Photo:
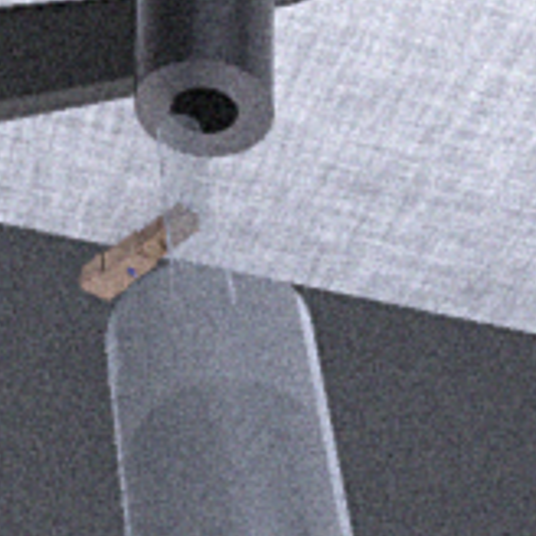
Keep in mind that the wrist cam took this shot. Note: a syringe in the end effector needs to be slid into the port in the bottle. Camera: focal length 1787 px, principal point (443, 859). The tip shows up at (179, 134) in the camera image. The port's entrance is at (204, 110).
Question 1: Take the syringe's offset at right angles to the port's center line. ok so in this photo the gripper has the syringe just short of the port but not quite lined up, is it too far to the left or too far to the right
too far to the left
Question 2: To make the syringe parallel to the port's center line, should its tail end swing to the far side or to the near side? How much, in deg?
Far side, 15 degrees
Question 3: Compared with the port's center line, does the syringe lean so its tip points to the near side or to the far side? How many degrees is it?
Far side, 15 degrees
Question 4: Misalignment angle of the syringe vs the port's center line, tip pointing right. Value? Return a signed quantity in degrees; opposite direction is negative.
-6
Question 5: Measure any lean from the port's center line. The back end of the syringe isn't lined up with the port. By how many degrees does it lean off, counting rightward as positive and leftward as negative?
+6°
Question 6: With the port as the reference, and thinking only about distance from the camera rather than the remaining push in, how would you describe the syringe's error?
Further from the camera than the target
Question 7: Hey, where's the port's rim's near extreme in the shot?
(205, 86)
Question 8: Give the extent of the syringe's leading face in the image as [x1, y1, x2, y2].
[156, 114, 201, 154]
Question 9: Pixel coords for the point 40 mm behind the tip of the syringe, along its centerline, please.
(233, 494)
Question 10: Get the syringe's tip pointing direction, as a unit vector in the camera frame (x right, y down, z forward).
[-0.17, -0.84, 0.52]
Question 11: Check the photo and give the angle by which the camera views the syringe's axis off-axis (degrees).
36 degrees
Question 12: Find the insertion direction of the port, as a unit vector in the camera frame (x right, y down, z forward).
[-0.03, -0.95, 0.30]
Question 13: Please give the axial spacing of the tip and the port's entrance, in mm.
1.6 mm
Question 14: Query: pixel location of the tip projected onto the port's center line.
(204, 126)
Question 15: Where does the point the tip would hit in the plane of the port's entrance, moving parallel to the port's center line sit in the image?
(179, 118)
